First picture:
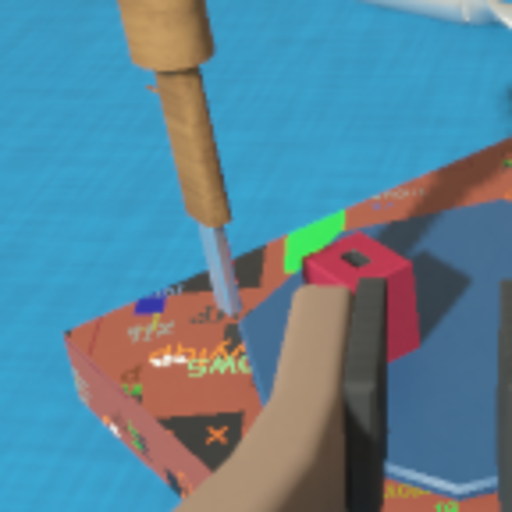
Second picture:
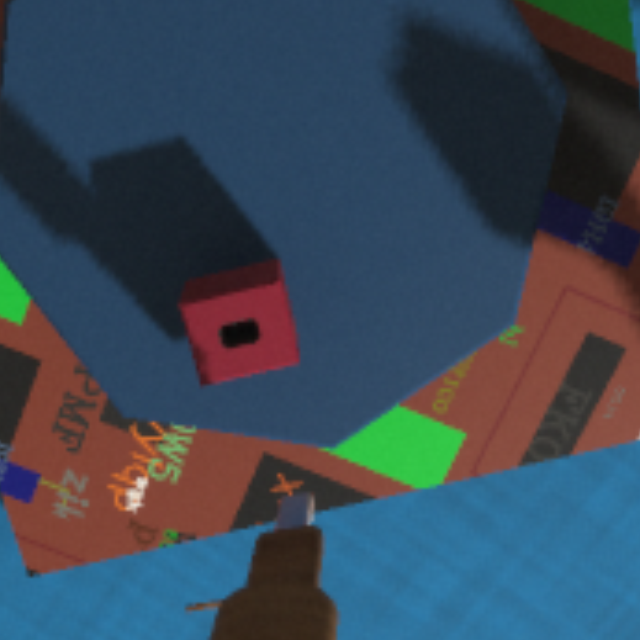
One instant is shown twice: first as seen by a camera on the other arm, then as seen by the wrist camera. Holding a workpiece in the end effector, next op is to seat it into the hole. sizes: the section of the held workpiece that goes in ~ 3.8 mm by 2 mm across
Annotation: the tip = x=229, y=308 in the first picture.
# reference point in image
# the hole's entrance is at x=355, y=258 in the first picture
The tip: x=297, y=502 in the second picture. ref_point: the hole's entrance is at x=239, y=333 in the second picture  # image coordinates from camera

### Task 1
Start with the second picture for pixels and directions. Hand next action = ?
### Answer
Tilt the workpiece's tail end 4 degrees right, pivoting on its tip. Roll it 2 degrees counterclockwise, as seen from its tail end. Move the workpiece 6.9 mm left and 18.8 mm to the near side. Then slide it straight in.
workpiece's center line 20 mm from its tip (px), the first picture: x=196, y=158
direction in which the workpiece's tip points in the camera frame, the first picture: [0.13, 0.87, 0.47]
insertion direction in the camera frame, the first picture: [0.07, 0.85, 0.52]
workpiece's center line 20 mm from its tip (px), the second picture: x=285, y=569
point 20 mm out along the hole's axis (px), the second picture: x=234, y=377
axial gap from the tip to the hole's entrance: 2.6 mm
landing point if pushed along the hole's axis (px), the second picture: x=296, y=495
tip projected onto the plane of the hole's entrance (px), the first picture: x=232, y=325
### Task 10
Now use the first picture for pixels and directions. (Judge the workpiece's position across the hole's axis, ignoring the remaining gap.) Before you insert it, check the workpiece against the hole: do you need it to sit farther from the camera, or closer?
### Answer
Farther
